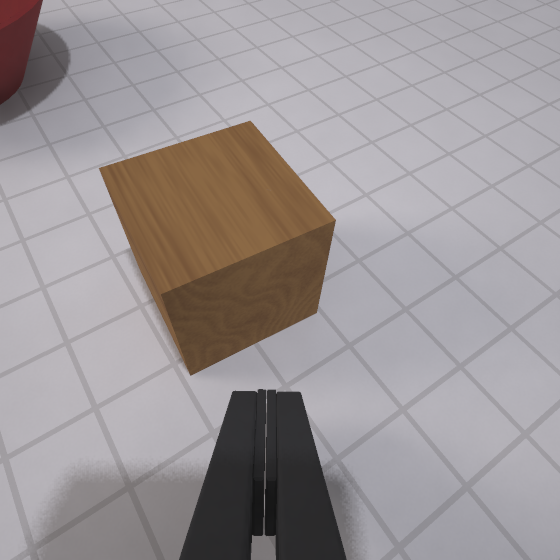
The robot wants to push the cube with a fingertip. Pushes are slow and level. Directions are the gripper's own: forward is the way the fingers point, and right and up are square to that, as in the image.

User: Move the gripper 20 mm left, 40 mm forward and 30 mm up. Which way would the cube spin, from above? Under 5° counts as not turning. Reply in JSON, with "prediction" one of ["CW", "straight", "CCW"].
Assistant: {"prediction": "CW"}
